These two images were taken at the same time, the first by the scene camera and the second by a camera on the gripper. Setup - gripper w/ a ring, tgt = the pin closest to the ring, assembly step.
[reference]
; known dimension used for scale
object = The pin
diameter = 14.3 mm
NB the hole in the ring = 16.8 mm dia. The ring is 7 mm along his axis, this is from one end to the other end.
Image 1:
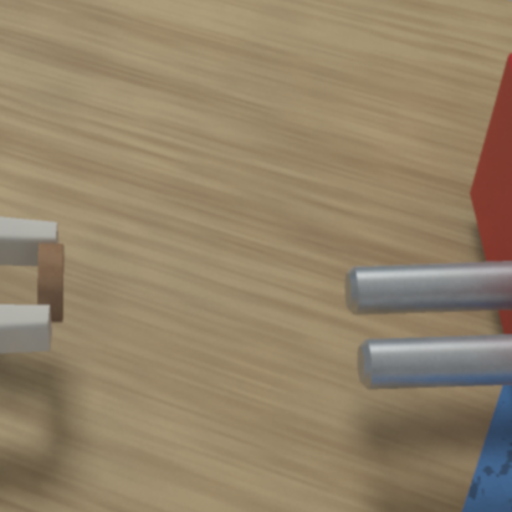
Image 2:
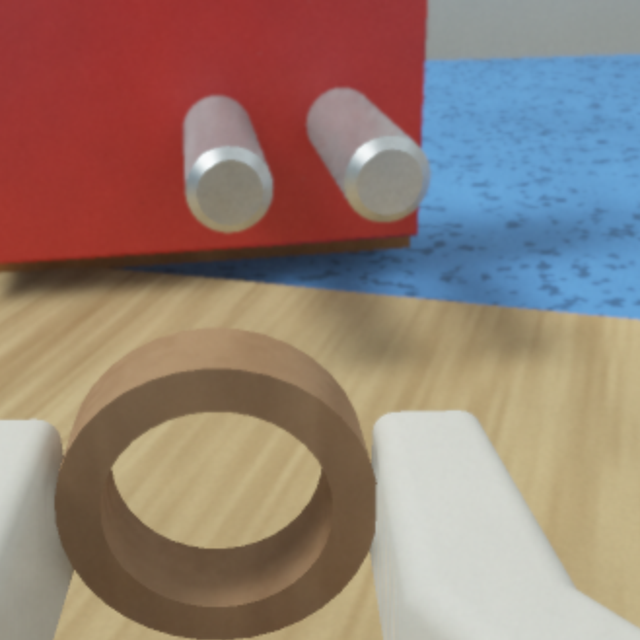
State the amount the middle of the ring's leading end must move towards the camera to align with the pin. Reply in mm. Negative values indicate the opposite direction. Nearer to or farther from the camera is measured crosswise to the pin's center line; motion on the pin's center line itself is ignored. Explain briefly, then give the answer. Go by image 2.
Image 2: leading end at (216, 462), pin at (229, 192)
Image 1: leading end at (63, 283), pin at (347, 291)
Let g be the gap along the axis, d the offset away from image 2's camera, and s the offset to the right in image 2
s ≈ -5.4 mm
In image 2 it looks 20.3 mm out along the axis: 0.27 g + 0.96 d + 0.07 s = 20.3
In image 1 it looks 82.0 mm out along the axis: 0.98 g + 0.13 d - 0.12 s = 82.0
Solving: g = 83.3 mm, d = -1.9 mm
Answer: -1.9
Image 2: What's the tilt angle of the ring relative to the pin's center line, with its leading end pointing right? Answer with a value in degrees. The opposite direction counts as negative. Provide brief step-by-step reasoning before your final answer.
Leading end at (216, 462)
10 mm back along its center line: (216, 536)
If it were straight, that would be at (222, 538)
The difference has a component of 5.5 px left
At about 14.39 px/mm, that's 5.5 / 14.39 = 0.4 mm
Its tail end leans asin(0.4 / 10) = 2° that way, so its leading end points right
Answer: 2
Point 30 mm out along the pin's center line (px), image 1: (244, 294)
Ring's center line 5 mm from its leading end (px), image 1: (46, 283)
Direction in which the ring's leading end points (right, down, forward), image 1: [1.00, 0.01, -0.03]
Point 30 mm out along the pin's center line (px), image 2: (242, 253)
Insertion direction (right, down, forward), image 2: [-0.05, -0.44, 0.89]
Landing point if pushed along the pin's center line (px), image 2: (195, 188)
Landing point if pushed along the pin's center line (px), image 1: (345, 273)
